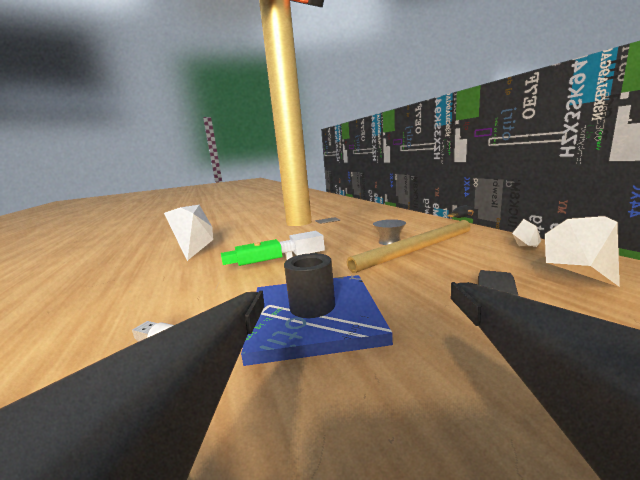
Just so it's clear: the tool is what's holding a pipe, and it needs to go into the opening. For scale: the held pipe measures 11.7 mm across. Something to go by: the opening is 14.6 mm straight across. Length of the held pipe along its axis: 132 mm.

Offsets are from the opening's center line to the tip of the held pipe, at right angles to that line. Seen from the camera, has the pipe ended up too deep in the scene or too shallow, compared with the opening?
Too shallow

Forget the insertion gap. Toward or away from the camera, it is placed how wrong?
Too much toward the camera

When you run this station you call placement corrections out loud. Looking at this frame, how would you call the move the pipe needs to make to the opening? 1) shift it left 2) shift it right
2

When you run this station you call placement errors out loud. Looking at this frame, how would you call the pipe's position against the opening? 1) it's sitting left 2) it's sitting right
1
